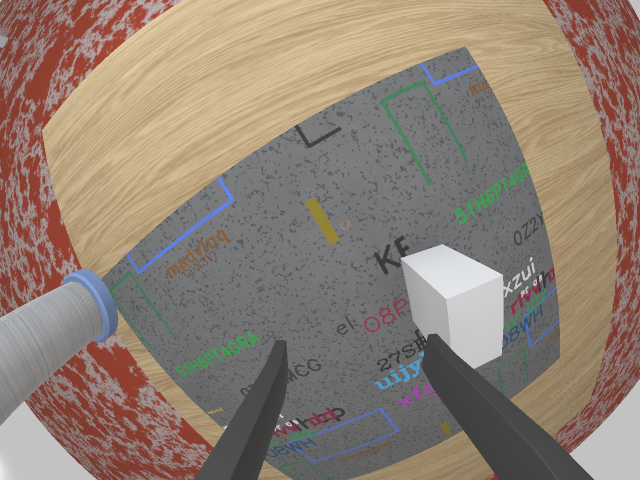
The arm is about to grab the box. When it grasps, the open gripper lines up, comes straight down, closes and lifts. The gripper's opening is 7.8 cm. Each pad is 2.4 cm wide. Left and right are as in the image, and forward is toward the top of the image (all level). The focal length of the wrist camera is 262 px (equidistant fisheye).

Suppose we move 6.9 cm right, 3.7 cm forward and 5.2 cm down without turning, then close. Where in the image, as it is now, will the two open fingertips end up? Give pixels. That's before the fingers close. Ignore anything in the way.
(392, 265) and (483, 262)

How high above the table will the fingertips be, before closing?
4.2 cm

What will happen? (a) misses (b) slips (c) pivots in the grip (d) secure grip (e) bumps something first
d
